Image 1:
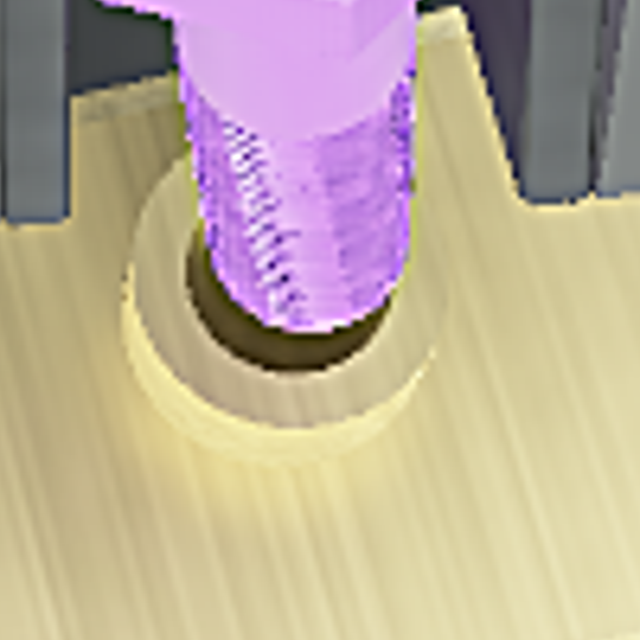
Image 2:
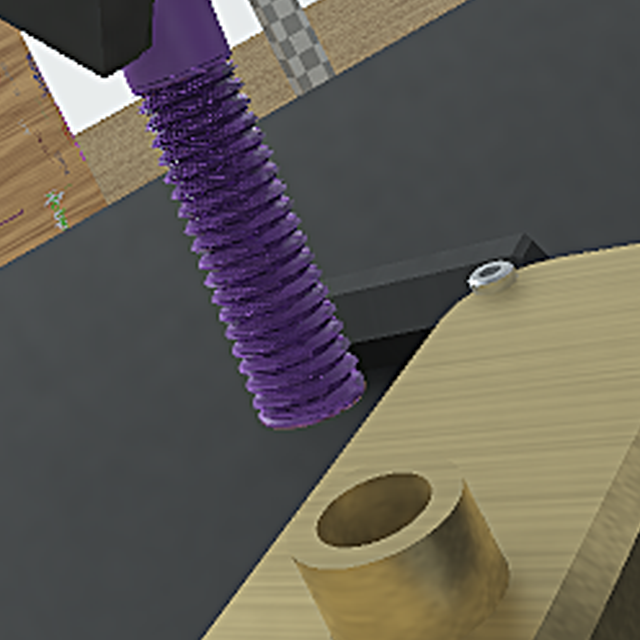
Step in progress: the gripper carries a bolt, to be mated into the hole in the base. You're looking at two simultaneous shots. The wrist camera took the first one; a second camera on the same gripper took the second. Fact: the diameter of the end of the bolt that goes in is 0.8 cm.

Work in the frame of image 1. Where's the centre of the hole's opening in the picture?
(289, 272)
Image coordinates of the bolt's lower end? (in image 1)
(308, 236)
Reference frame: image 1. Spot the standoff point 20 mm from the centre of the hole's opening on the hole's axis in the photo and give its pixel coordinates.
(339, 121)
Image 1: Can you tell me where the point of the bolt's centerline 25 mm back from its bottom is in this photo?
(295, 24)
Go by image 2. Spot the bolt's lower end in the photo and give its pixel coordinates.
(313, 404)
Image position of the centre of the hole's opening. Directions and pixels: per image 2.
(373, 509)
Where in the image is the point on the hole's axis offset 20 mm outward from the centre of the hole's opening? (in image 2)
(243, 249)
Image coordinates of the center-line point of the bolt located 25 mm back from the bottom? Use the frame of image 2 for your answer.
(179, 68)
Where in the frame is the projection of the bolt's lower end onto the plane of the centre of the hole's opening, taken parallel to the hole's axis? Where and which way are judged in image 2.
(365, 508)
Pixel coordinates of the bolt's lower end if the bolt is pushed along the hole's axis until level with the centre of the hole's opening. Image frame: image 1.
(290, 290)
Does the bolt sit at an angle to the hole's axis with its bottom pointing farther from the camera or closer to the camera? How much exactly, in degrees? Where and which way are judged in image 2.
Closer, 3.9 deg
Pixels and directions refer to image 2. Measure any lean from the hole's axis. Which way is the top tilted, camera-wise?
Away from the camera.
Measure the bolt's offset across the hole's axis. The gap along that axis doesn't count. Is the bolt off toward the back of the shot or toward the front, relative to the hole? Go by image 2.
Toward the back
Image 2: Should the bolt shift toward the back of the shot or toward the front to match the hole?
Toward the front
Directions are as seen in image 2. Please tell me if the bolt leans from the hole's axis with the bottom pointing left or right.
Left
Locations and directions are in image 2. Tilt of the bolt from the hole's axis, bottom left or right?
Left
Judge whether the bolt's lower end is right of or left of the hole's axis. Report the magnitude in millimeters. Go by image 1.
Right, 0.3 mm
